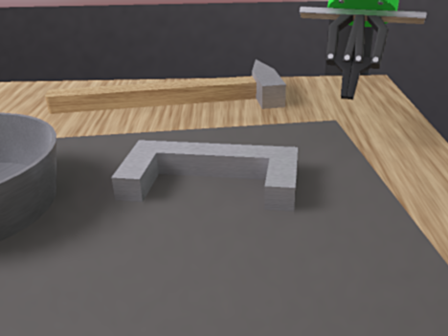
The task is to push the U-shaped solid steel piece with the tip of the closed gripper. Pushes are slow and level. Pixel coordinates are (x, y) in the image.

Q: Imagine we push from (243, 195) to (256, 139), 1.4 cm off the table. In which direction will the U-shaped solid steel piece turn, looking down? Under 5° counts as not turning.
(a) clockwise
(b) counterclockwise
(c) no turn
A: b
